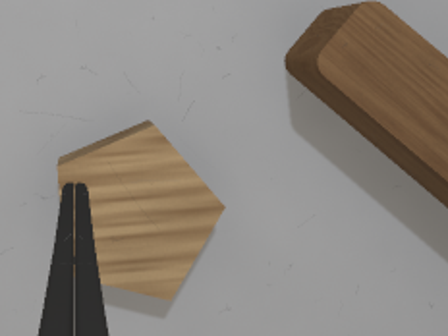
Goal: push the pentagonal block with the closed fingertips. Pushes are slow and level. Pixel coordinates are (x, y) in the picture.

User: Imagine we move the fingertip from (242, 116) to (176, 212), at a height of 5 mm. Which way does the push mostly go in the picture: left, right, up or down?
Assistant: down

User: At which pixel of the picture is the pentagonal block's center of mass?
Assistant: (132, 207)

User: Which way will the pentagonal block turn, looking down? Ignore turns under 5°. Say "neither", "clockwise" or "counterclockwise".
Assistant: clockwise
